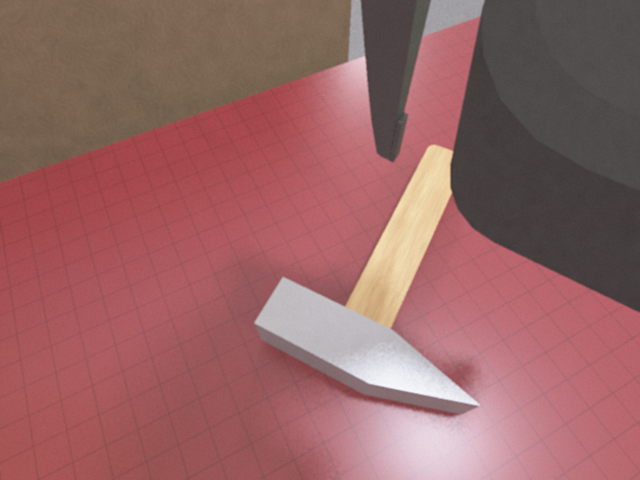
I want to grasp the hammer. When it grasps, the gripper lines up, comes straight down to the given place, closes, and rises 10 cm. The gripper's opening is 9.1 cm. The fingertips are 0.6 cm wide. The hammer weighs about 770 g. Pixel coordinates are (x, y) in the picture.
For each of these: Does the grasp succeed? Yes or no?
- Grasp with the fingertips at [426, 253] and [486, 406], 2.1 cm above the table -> No
